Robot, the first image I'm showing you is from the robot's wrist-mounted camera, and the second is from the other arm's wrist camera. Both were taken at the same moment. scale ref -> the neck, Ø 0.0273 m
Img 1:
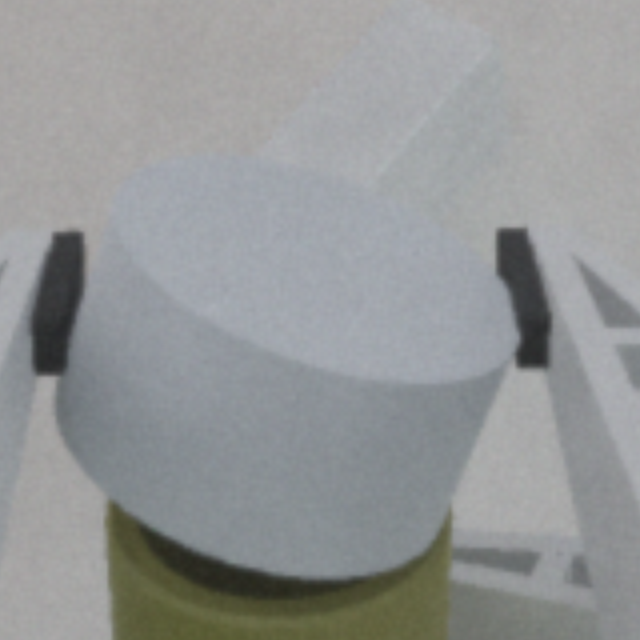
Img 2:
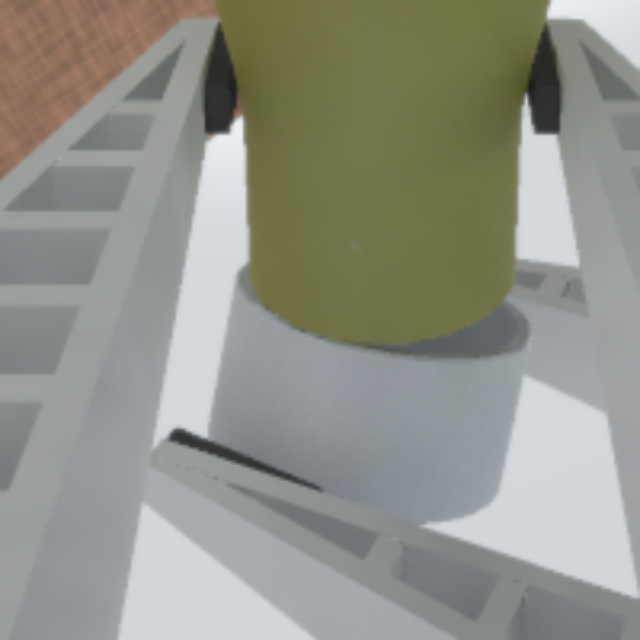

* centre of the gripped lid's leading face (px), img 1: (251, 447)
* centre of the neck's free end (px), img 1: (279, 504)
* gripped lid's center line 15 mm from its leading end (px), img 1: (311, 283)
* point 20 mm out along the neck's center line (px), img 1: (276, 288)
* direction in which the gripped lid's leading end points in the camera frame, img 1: [-0.31, 0.87, 0.39]
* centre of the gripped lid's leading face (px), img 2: (384, 299)
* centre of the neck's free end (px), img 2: (382, 269)
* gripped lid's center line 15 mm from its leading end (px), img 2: (358, 432)
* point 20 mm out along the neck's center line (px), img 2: (382, 428)
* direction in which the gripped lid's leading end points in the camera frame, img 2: [0.19, -0.97, -0.14]
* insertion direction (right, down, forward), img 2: [0.00, -0.92, -0.40]
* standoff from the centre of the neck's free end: 5 mm
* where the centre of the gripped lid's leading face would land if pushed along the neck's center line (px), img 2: (384, 258)
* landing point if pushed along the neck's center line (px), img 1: (252, 499)
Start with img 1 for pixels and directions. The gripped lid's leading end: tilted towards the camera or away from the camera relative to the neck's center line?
towards
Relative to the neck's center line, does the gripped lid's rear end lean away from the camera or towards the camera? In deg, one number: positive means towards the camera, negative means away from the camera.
-4
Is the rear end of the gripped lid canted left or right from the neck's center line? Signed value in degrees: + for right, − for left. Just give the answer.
18
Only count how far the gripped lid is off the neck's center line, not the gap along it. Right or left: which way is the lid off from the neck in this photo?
It's off to the left.
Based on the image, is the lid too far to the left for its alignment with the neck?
Yes
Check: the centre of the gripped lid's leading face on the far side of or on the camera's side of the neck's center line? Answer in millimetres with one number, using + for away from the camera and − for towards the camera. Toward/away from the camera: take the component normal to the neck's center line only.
1
